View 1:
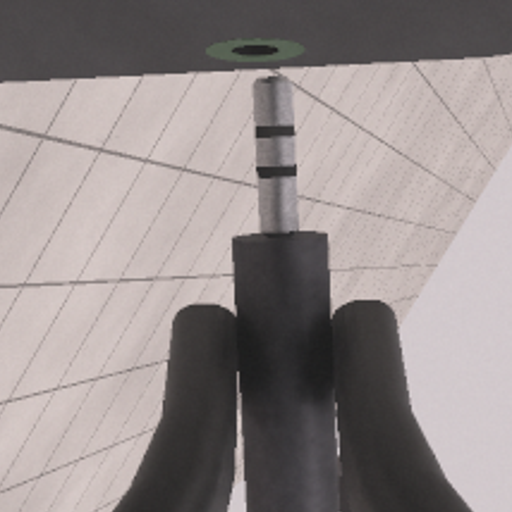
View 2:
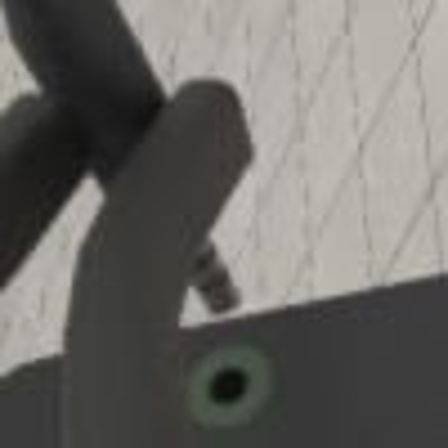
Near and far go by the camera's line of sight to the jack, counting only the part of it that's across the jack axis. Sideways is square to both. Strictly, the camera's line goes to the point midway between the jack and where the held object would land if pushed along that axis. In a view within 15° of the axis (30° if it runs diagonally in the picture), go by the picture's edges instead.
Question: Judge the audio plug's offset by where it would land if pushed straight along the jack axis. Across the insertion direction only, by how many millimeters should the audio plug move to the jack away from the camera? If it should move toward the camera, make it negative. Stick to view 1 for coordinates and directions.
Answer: -8 mm
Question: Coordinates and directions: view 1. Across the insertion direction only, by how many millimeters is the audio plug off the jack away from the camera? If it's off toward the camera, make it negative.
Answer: +8 mm
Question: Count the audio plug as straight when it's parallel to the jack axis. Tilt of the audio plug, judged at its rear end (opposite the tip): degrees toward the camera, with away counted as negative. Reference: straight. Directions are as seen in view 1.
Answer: -12°
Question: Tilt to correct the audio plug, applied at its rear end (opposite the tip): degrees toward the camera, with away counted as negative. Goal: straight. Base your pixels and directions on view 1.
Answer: 12°
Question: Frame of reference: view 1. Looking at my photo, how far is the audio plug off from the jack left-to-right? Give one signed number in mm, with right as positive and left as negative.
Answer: +1 mm
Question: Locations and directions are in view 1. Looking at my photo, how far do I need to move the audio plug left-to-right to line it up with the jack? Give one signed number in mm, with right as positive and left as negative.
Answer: -1 mm
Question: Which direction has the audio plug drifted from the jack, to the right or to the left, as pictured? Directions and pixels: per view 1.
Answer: It has drifted to the right.
